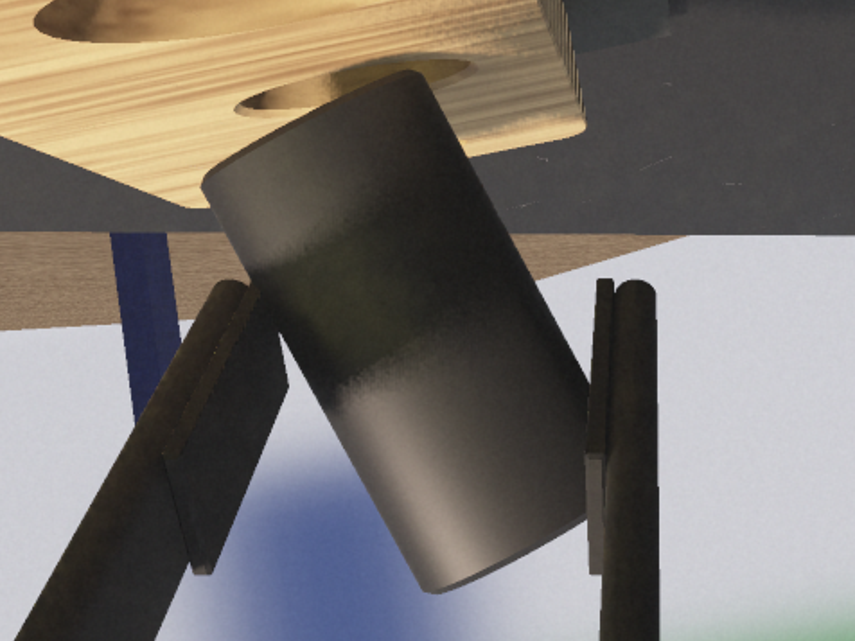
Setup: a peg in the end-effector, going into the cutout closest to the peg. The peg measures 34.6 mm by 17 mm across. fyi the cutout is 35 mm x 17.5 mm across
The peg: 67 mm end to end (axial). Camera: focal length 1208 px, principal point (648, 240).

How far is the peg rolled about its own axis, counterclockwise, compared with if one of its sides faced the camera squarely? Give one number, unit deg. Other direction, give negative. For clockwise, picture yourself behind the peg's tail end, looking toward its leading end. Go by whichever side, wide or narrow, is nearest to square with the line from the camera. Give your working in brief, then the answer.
Across its leading end, its midline runs from (207, 175) to (408, 70)
Square to the camera, that would run from (203, 174) to (409, 73)
So it's rolled about 8° counterclockwise
Final answer: 8
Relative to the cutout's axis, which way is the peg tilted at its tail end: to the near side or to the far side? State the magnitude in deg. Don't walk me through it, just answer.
6° to the far side
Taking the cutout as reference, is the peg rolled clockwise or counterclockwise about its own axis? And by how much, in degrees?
3° clockwise
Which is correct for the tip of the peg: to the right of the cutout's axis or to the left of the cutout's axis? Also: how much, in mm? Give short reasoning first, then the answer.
Leading end at (308, 122), cutout at (356, 89)
Gap along the axis ≈ 6.8 mm
Pushed straight in, it lands at (300, 76)
Its miss has a component of 53.3 px left
Scale that way ≈ 7.1 px/mm
Offset = 53.3 / 7.1 = 7.5 mm
Final answer: 7.5 mm left
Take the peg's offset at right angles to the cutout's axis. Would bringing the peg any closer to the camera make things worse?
Yes
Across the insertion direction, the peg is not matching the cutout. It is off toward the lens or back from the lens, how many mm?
Toward the lens, 9.2 mm.
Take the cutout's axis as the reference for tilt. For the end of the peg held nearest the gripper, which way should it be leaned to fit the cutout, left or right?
left
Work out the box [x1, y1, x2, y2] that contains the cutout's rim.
[240, 61, 471, 116]
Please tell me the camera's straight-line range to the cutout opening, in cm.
18.7 cm
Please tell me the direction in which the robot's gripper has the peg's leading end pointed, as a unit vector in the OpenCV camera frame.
[-0.47, -0.88, -0.04]
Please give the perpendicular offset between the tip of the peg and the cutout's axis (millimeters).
11.9
